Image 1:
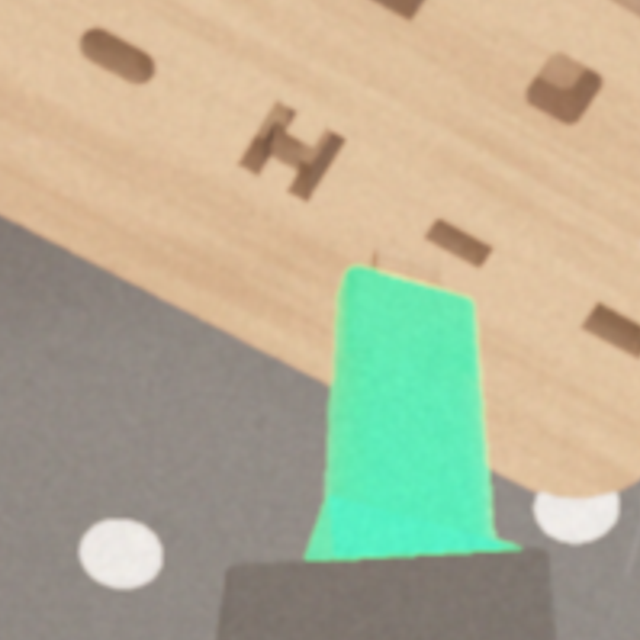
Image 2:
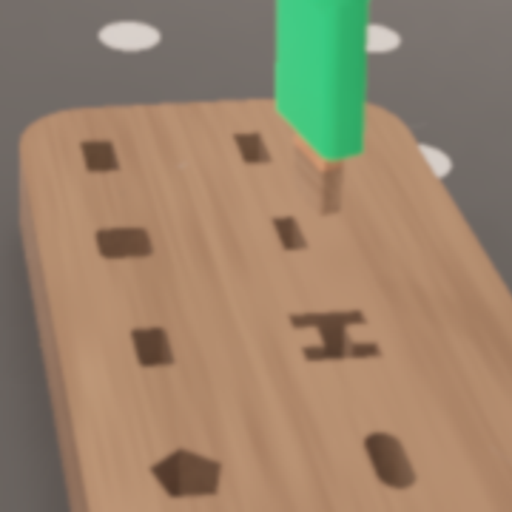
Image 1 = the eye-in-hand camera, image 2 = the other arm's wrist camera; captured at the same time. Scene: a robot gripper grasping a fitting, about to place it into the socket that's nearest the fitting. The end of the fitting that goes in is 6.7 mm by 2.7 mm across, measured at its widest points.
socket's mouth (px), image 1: [458, 243]
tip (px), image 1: [405, 263]
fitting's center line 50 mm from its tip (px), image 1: [409, 520]
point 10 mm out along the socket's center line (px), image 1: [460, 288]
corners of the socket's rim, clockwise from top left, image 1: [437, 216], [495, 248], [480, 269], [422, 238]
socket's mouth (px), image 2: [289, 233]
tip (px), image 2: [317, 199]
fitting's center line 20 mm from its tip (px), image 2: [320, 42]
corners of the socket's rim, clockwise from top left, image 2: [270, 217], [294, 216], [309, 249], [284, 250]
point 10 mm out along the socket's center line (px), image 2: [294, 158]
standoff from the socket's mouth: 7.8 mm
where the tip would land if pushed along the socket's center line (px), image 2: [313, 259]
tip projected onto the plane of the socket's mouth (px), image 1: [405, 229]
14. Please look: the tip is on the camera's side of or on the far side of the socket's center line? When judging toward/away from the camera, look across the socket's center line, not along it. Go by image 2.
camera's side
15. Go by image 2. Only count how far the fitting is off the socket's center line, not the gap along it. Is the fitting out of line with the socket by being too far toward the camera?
Yes
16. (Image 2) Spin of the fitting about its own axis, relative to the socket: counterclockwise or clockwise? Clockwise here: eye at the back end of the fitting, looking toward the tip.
counterclockwise
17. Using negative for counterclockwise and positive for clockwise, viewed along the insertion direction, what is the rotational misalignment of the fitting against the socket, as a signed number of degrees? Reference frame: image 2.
-13°
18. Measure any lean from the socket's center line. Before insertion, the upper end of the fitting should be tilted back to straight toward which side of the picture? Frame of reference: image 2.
Right
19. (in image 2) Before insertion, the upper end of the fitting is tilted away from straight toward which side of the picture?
Left
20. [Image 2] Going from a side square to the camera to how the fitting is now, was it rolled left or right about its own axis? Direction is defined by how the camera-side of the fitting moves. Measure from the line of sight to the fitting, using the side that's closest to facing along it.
right
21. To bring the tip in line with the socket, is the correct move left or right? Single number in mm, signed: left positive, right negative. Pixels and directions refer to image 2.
+2.9
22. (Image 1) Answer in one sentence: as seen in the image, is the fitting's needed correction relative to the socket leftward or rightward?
Its needed correction is rightward.
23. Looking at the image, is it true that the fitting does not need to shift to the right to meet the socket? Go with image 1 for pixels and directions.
No
